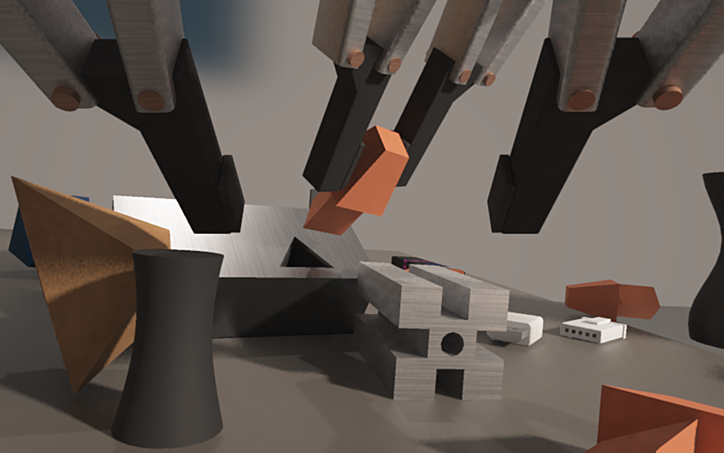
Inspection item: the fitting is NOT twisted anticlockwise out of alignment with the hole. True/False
False
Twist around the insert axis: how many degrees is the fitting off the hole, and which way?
4°, counterclockwise
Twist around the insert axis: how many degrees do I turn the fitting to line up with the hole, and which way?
4°, clockwise
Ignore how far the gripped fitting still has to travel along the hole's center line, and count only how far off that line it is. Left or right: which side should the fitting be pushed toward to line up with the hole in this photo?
left
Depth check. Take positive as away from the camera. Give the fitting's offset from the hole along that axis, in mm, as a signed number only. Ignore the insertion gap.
+9
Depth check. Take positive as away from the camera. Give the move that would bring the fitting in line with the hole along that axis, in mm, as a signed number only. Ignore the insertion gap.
-9
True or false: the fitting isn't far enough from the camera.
False
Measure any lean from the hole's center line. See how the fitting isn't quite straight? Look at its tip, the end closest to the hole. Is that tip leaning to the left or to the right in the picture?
Left
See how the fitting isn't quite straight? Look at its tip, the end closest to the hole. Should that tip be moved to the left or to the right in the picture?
Right
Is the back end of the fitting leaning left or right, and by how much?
Right, 19°
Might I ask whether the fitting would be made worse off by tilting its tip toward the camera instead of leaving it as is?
No
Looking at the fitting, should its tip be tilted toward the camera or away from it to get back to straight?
toward
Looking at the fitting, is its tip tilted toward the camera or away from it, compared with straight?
away
